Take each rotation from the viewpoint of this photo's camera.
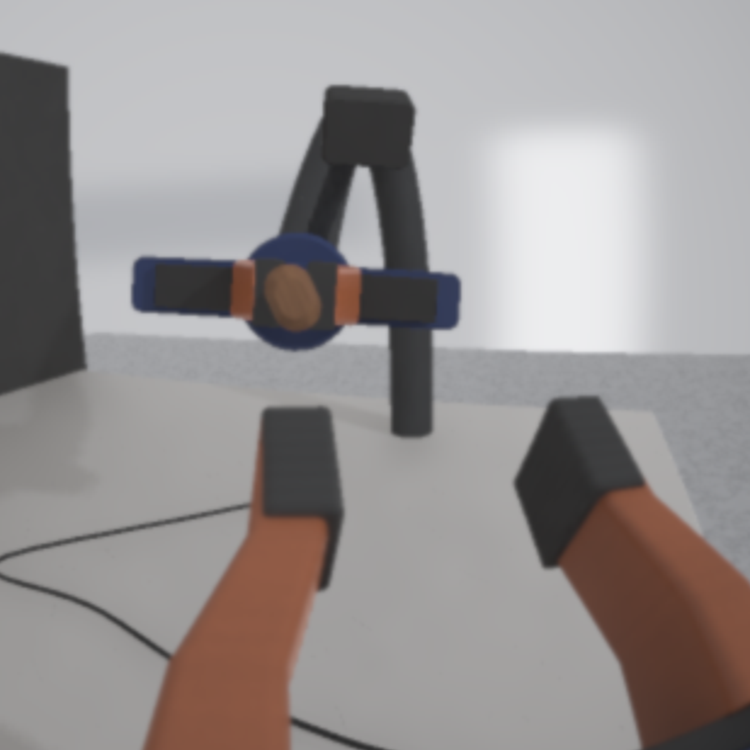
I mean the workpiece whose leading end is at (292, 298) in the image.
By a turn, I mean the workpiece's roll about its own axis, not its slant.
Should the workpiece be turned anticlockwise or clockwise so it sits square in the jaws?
clockwise
